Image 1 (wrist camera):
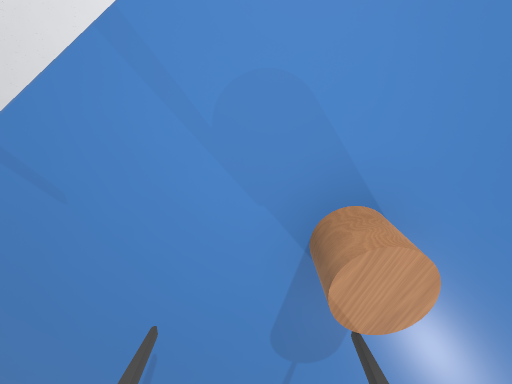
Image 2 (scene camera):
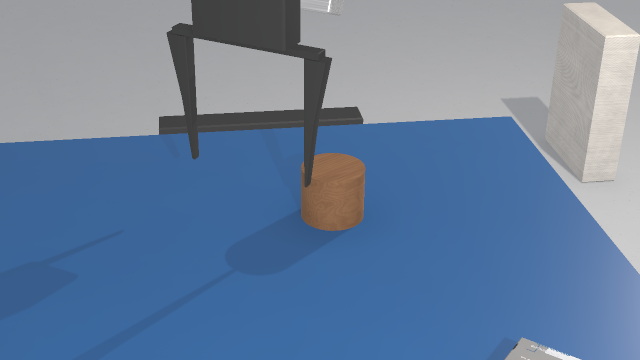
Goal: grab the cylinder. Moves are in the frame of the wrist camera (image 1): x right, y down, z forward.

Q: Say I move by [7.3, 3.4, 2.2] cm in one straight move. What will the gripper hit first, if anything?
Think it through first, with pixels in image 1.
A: Path of the gripper's tip: [254, 331] to [374, 365]
Height above the table: 3.9 cm to 3.0 cm
Nothing is in the way.
Answer: Nothing
